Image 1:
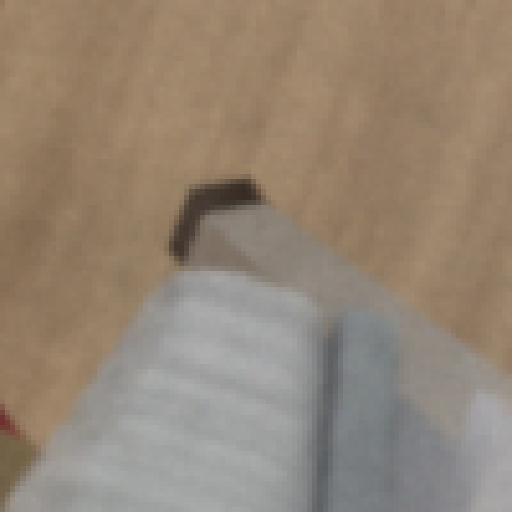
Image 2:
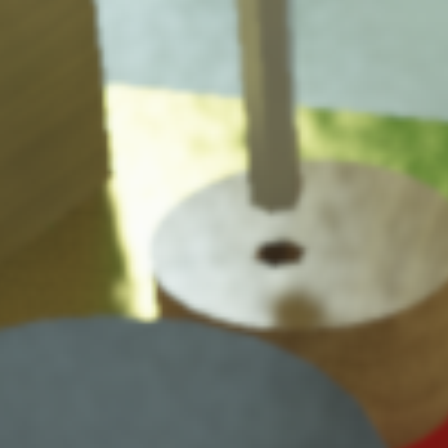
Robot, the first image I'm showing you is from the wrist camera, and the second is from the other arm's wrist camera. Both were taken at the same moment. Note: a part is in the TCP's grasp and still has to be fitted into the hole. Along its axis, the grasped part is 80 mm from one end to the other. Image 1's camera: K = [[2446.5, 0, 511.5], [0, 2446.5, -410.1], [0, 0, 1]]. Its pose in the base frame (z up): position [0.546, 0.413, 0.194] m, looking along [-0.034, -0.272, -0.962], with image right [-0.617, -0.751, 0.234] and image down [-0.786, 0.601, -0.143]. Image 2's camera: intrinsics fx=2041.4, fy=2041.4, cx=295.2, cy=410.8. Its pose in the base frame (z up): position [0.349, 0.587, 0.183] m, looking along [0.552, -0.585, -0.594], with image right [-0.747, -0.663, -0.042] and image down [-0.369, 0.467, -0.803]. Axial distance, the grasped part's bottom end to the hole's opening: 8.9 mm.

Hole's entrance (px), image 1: [227, 236]
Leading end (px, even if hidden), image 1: [241, 262]
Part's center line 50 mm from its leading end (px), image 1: [393, 406]
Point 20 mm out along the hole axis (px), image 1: [270, 274]
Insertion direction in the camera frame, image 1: [-0.23, 0.14, 0.96]
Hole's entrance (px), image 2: [279, 253]
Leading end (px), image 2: [275, 201]
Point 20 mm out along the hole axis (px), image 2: [272, 128]
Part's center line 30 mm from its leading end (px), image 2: [264, 2]
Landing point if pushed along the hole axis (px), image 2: [278, 256]
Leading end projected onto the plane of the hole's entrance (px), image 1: [224, 246]

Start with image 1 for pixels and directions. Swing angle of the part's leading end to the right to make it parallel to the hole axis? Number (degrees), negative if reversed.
0

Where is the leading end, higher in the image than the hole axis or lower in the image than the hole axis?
Lower

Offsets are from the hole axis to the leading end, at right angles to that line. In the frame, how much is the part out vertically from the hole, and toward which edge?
0.6 mm, toward the bottom edge
